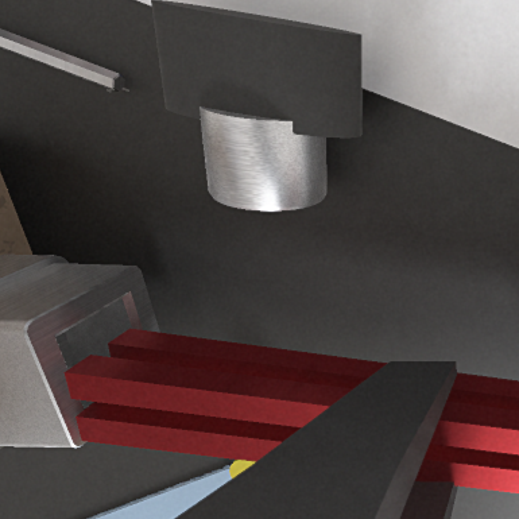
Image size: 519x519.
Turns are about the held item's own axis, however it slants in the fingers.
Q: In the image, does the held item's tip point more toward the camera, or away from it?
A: Away
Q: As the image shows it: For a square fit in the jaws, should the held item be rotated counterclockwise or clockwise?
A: Clockwise
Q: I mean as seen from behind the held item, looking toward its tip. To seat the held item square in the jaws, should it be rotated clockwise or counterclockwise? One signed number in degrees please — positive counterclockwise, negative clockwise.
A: -11
